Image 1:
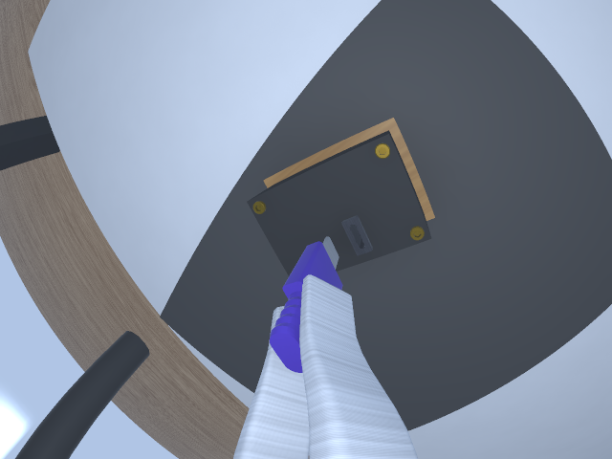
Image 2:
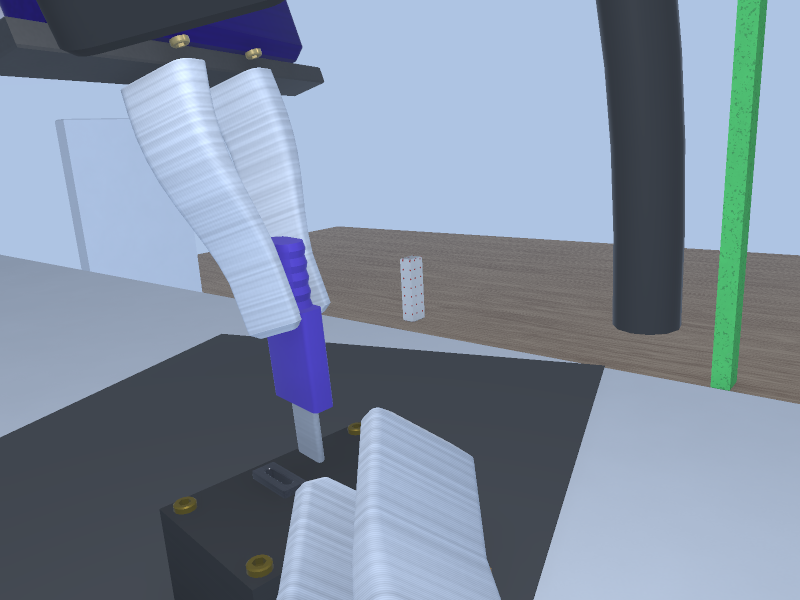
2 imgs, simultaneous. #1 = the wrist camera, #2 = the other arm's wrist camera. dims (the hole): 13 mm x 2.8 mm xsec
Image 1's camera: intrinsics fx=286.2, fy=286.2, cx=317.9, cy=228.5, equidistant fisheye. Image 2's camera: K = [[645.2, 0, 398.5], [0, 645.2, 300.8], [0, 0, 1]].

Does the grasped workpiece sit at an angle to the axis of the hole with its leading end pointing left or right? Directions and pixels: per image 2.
Right
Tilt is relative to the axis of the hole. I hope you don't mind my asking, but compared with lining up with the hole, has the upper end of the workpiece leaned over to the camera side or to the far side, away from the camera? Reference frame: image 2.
Camera side
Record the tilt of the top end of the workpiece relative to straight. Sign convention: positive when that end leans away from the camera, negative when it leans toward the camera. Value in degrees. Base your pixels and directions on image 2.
-2°
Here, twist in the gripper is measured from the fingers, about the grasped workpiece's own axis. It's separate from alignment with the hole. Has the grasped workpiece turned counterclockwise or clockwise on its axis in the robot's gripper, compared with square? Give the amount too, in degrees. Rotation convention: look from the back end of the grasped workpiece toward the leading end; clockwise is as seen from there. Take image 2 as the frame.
Clockwise, 27°
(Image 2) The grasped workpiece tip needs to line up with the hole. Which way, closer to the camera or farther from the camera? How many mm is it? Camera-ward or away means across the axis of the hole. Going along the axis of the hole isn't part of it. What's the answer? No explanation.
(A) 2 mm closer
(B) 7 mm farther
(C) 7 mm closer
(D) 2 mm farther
C
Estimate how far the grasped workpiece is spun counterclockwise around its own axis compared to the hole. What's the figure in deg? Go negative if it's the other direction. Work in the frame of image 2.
-1
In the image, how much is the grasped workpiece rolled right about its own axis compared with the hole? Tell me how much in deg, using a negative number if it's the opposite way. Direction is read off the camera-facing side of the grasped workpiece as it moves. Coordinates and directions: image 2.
-1
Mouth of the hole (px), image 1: (357,237)
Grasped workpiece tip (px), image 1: (332,247)
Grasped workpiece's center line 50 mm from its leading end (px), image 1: (308,310)
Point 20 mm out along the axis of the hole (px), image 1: (351,256)
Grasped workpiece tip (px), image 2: (311,455)
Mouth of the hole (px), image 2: (278,475)
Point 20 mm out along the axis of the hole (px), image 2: (271,416)
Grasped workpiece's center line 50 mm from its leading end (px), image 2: (290,307)
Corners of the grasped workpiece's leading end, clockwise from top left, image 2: (298,451), (304,448), (325,460), (319,463)
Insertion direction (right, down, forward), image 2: [0.05, 0.97, 0.25]
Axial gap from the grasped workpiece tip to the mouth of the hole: 2 mm
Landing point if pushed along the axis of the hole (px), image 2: (312,460)
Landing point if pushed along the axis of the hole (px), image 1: (332,246)
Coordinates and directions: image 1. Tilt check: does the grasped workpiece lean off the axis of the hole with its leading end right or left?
Left
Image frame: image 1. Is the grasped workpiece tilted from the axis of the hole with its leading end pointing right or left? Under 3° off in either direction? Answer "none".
none
